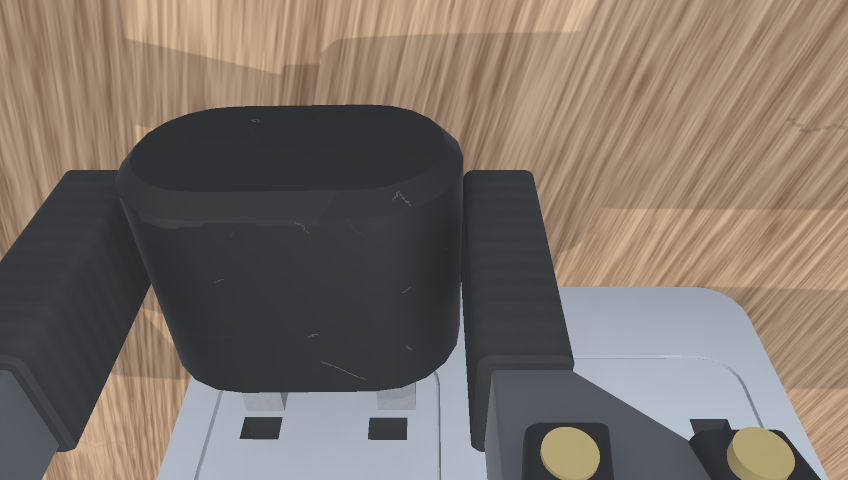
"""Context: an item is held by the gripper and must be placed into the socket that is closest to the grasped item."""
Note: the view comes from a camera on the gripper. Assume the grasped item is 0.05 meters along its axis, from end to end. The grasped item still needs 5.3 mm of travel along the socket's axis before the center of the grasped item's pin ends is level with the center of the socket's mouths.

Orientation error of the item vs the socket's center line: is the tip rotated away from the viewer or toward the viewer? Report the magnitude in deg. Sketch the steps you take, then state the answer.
If it were straight, the item would be seen about 35° from end-on
It's seen about 38° from end-on
Its back end leans 38 - 35 = 3° away from the viewer, so its tip points toward the viewer
=> 3° toward
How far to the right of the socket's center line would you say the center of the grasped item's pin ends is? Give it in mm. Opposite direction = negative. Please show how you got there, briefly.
Tip at (333, 402), socket at (324, 428)
Gap along the axis ≈ 5.3 mm
Pushed straight in, it lands at (335, 420)
Its miss has a component of 12.5 px to the right
Scale that way ≈ 5.84 px/mm
Offset = 12.5 / 5.84 = 2.1 mm
=> 2.1
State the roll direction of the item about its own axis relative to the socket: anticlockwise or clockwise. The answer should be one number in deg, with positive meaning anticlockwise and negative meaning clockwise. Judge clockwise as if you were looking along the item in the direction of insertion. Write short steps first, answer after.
Across its tip, its midline runs from (250, 403) to (416, 401)
Matched to the socket, that would run from (250, 403) to (416, 402)
So it's rolled about 0°
=> 0
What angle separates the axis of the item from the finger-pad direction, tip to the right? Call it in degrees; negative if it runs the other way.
1
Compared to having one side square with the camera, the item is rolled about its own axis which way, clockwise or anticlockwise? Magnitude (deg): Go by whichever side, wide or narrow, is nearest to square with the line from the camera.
14° clockwise
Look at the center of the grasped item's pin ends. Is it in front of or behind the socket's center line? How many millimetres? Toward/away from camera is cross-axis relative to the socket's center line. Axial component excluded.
1.1 mm behind
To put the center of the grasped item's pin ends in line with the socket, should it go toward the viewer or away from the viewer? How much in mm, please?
1.1 mm toward
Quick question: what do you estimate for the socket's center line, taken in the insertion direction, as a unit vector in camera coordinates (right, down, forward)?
[0.00, 0.75, 0.66]
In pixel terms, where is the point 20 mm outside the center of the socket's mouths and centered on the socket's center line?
(311, 355)
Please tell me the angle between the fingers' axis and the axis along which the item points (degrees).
92
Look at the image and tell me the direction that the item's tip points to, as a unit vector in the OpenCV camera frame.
[0.02, 0.78, 0.62]
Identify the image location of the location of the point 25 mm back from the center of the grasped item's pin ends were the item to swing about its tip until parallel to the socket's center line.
(316, 301)
